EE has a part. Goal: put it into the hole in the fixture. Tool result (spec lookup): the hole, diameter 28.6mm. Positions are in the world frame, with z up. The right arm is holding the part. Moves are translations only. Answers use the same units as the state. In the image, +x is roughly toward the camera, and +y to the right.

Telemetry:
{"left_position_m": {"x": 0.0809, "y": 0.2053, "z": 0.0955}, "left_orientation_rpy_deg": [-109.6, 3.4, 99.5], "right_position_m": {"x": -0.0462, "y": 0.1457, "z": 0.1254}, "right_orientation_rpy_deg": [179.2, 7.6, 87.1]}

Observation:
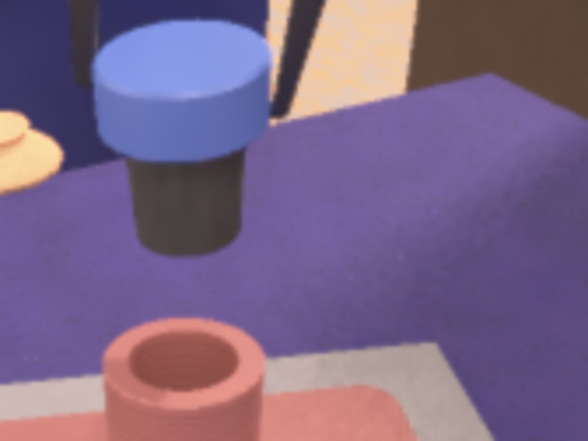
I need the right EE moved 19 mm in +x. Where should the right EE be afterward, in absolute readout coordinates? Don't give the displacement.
{"x": -0.0272, "y": 0.1457, "z": 0.1254}
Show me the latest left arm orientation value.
[-109.6, 3.4, 99.5]
